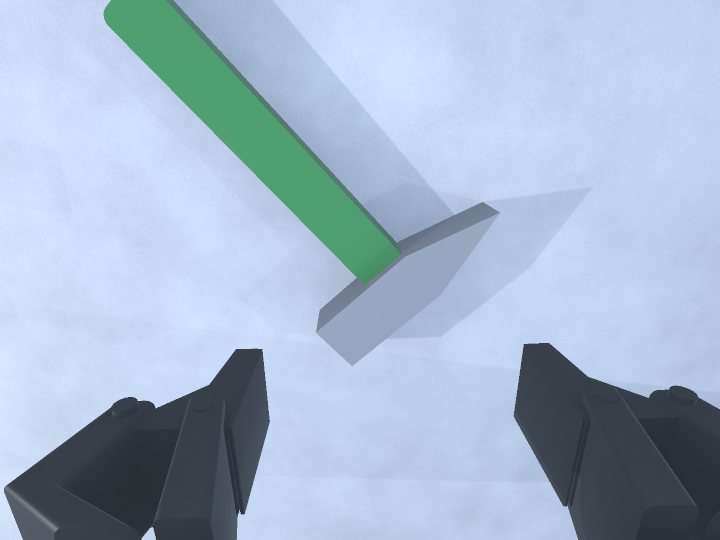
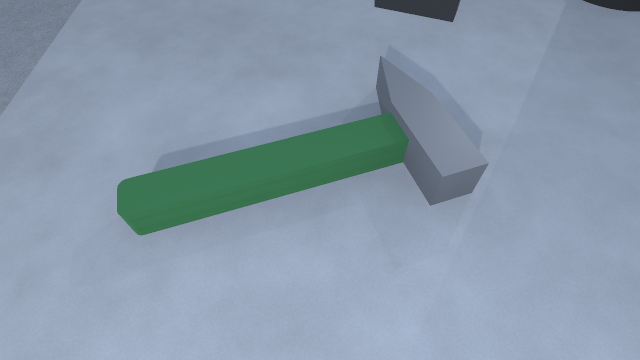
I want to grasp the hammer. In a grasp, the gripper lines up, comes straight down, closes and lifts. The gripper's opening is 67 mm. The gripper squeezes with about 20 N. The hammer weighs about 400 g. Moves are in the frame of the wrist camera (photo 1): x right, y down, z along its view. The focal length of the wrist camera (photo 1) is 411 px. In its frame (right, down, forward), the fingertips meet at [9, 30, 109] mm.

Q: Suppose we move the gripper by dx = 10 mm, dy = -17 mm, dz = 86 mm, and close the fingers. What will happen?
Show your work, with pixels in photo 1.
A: Open fingertips: [328, 298] and [469, 296]
Their height above the table: 16 mm
Way in: a finger hits the hammer at [327, 328].
Answer: A finger hits the hammer on the way in.

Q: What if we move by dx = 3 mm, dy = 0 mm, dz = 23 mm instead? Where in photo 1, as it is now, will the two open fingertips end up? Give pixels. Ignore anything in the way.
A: [291, 366] and [499, 361]

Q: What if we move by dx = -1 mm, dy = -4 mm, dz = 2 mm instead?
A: [264, 370] and [512, 365]

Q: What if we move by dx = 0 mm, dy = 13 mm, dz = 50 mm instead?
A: [295, 383] and [468, 380]
